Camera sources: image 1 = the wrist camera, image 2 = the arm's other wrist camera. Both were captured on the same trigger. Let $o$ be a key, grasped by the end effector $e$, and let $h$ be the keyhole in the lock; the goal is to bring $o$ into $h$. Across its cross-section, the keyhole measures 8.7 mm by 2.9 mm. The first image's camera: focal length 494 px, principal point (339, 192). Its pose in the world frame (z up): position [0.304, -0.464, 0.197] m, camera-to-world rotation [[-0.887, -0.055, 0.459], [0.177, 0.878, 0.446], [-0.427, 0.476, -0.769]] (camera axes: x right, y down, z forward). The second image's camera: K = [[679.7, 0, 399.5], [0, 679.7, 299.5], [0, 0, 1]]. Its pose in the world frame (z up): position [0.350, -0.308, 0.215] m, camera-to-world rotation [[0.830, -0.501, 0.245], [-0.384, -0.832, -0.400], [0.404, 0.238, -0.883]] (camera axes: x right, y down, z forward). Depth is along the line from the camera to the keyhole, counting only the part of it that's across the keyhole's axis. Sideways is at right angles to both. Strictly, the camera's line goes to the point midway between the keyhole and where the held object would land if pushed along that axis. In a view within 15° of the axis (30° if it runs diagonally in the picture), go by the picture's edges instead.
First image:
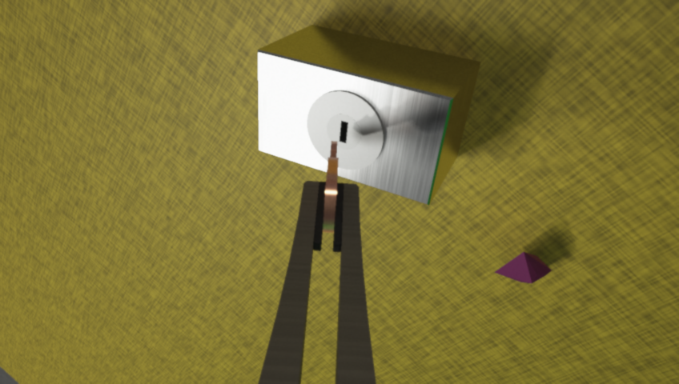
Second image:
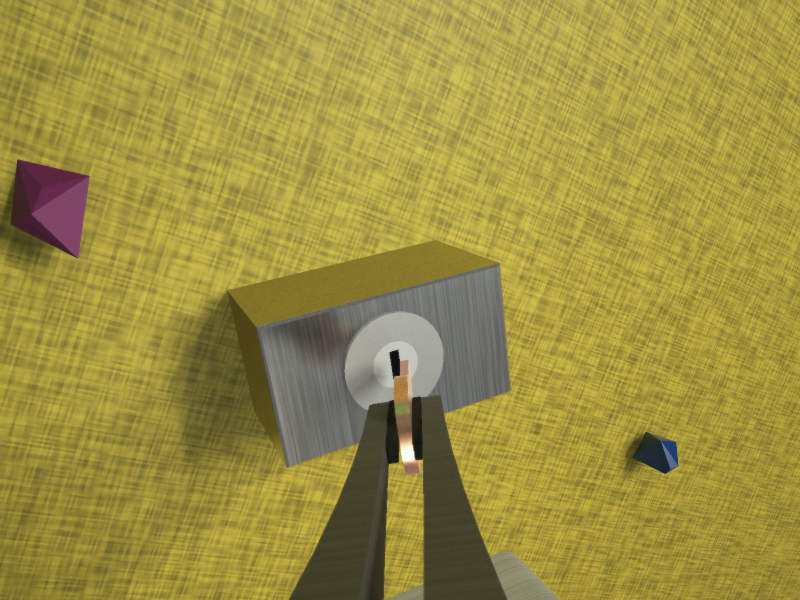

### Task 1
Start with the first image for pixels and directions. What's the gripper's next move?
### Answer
Swing the key's tail end 20° toward the top of the picture and 14° further from the camera, pivoting on its leading end. Shift the key 0.0009 m toward the top of the picture and 0.0010 m nearer to the camera. Then slide it straight in.
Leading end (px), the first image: (334, 144)
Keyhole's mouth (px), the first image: (343, 132)
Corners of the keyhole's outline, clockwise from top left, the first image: (341, 120), (348, 122), (346, 143), (339, 141)
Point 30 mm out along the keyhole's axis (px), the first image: (304, 167)
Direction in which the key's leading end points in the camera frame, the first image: [0.02, -0.57, 0.82]
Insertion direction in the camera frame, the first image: [0.43, -0.48, 0.77]
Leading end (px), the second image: (406, 369)
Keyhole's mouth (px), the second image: (395, 364)
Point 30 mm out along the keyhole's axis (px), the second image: (443, 403)
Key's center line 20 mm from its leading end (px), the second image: (406, 401)
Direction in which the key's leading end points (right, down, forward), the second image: [0.00, -0.30, 0.95]
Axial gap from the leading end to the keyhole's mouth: 0.0080 m
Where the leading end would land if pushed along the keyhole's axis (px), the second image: (394, 360)
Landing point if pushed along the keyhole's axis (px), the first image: (343, 135)
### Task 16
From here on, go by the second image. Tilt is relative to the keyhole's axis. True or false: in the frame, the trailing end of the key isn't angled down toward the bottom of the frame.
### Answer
False
